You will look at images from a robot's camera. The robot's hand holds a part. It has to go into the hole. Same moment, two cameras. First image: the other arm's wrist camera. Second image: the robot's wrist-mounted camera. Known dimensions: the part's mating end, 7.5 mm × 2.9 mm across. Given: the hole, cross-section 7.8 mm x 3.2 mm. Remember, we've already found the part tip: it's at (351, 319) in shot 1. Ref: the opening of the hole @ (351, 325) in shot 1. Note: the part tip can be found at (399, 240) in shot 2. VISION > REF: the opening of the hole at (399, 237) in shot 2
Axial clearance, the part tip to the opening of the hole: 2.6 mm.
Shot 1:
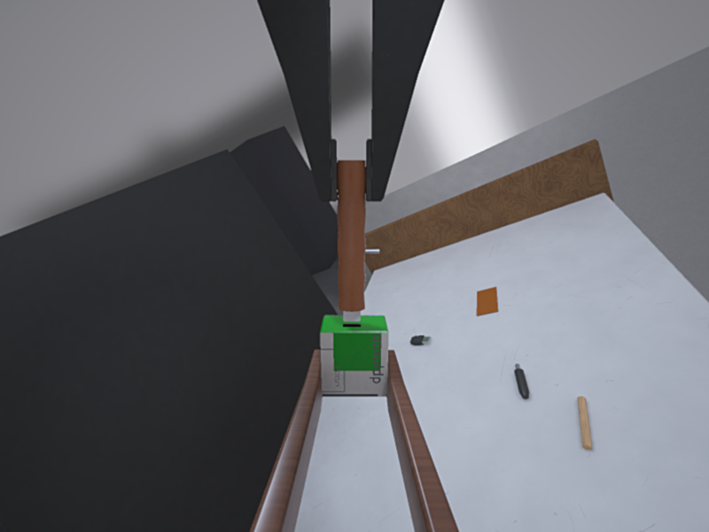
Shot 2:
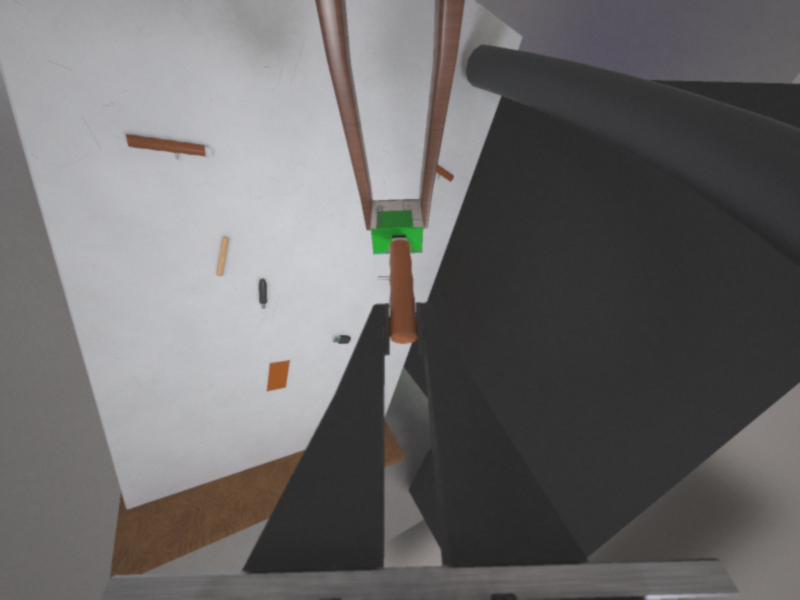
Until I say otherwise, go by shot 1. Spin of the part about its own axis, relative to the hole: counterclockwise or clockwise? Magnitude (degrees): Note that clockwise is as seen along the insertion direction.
0 degrees
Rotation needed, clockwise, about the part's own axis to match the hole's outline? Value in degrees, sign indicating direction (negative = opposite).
0
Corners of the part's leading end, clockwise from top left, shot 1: (343, 318), (360, 318), (360, 321), (343, 321)
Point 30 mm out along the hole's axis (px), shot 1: (351, 259)
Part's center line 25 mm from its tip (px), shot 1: (351, 264)
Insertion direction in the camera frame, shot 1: [0.00, 0.97, 0.25]
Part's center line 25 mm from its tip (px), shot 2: (400, 269)
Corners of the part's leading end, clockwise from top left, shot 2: (392, 238), (406, 237), (406, 242), (392, 242)
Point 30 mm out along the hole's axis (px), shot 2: (400, 273)
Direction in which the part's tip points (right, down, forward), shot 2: [-0.02, -0.72, 0.69]
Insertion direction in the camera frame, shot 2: [-0.02, -0.72, 0.69]
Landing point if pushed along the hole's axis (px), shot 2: (399, 237)
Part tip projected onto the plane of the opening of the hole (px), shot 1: (351, 325)
